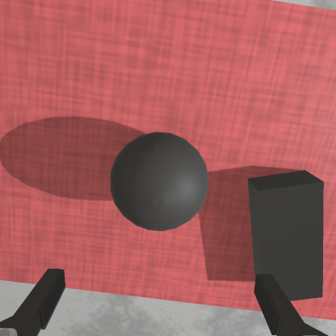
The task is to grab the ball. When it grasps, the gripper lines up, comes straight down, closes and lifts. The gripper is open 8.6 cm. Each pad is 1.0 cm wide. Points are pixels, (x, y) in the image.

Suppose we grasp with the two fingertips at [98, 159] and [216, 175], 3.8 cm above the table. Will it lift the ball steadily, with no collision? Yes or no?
Yes
